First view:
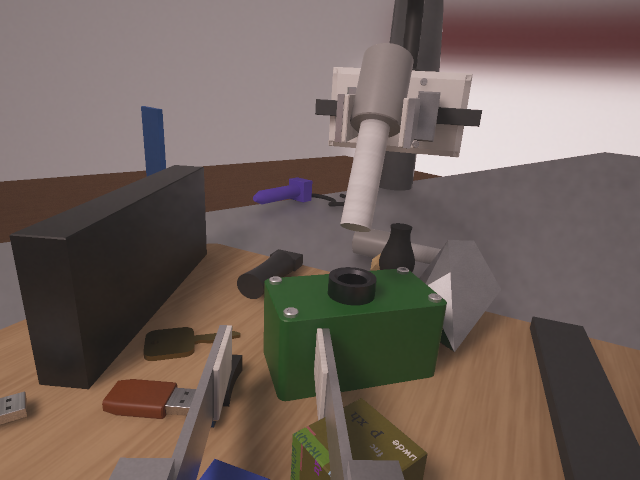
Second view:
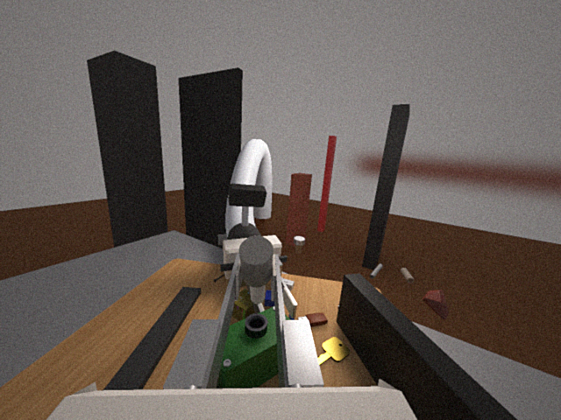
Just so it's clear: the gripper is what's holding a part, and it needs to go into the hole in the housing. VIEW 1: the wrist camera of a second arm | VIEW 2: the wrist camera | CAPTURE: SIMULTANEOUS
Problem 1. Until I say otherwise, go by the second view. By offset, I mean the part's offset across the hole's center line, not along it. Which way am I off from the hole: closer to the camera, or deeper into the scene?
Deeper into the scene.
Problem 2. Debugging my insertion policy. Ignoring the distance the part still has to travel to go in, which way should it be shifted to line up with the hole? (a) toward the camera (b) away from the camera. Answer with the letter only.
a
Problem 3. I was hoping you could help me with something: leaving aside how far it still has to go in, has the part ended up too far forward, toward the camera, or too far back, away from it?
back
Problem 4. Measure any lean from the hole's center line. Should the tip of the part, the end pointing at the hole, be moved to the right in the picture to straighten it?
No
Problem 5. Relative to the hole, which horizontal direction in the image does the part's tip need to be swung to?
Left
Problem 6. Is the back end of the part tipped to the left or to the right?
left
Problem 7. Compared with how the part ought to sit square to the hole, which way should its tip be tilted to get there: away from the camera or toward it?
Toward it
